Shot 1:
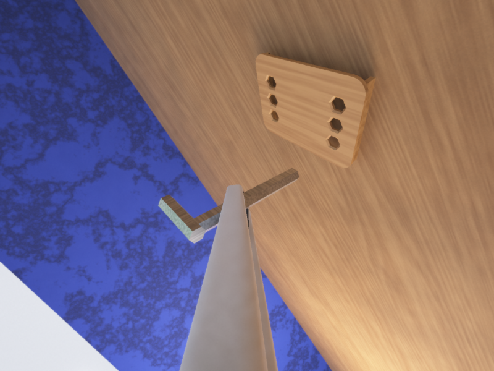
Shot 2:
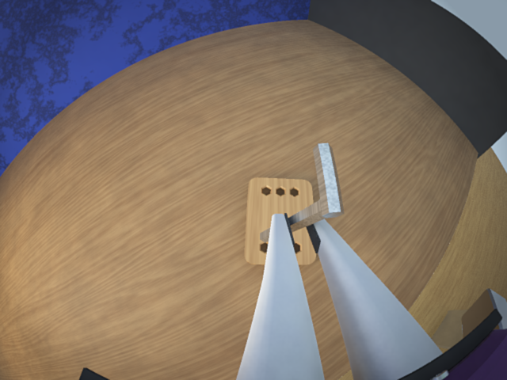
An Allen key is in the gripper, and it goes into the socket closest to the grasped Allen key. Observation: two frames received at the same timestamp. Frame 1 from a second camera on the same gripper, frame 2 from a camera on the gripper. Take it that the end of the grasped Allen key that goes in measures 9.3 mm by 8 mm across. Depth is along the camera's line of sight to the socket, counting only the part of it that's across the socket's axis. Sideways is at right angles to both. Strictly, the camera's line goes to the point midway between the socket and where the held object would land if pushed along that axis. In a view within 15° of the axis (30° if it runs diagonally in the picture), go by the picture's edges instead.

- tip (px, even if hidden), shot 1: (294, 174)
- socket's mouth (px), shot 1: (332, 142)
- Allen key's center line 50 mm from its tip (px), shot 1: (236, 205)
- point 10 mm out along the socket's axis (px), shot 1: (323, 150)
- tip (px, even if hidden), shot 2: (264, 236)
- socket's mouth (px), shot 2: (265, 247)
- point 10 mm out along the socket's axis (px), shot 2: (266, 245)
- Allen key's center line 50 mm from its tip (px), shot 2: (298, 220)
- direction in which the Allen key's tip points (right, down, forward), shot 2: [-0.30, 0.37, 0.88]
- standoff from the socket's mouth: 37.4 mm
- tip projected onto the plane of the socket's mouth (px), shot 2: (262, 244)
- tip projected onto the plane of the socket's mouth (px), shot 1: (329, 144)
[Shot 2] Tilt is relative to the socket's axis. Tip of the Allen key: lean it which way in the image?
Right
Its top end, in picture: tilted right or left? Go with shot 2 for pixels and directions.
right
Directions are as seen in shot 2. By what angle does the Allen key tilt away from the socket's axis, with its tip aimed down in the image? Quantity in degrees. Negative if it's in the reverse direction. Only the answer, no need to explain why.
-2
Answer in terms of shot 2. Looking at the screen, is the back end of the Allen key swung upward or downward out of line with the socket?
downward
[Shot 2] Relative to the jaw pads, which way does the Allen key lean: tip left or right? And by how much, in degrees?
left, 18 degrees
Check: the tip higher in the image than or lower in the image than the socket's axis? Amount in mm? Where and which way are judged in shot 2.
higher, 2.2 mm
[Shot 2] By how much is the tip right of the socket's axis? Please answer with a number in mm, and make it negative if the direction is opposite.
-2.7
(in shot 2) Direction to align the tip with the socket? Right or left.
right
